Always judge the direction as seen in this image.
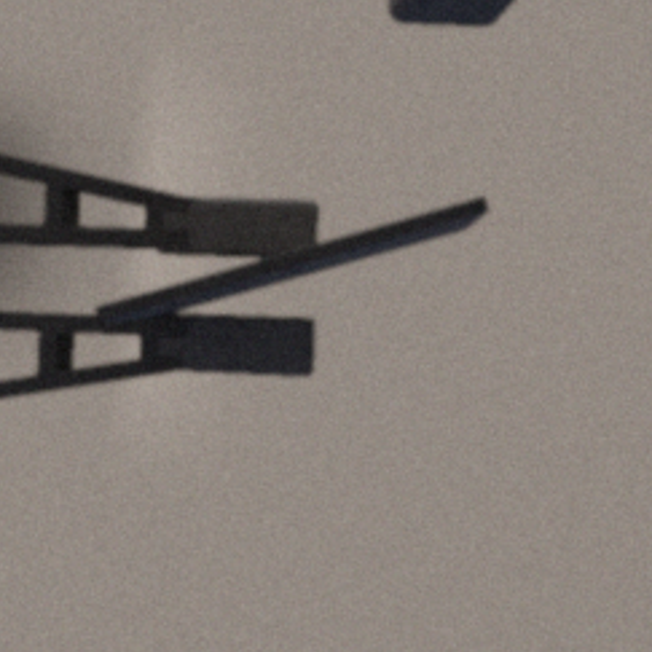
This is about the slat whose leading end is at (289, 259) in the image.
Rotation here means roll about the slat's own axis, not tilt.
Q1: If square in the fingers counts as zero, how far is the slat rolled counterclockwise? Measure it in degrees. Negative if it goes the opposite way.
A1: 18
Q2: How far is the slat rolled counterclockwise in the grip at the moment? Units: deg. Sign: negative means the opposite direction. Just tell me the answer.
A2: 18
